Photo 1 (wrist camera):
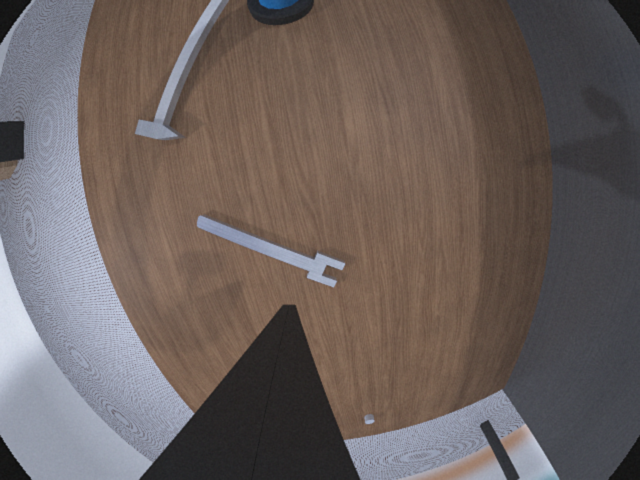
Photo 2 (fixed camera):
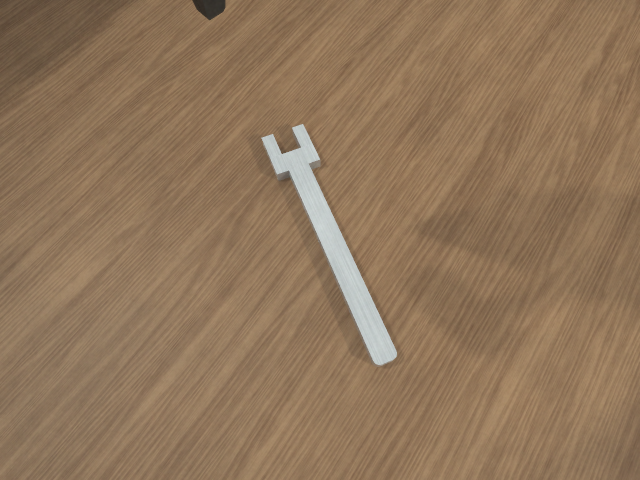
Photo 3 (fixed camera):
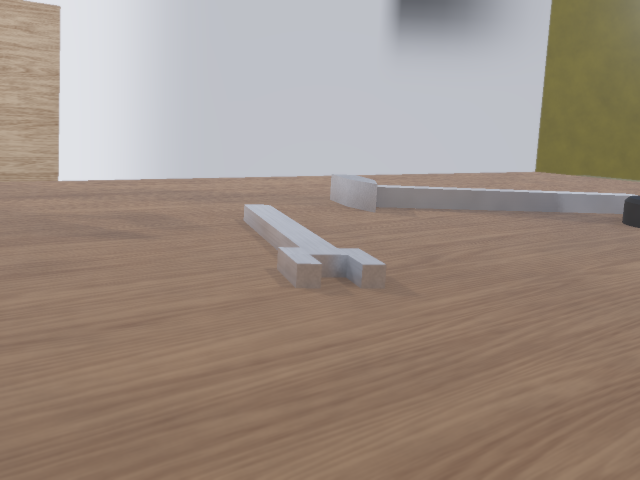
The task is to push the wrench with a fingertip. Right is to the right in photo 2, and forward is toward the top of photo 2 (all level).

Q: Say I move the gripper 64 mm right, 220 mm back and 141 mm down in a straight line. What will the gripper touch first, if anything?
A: Nothing
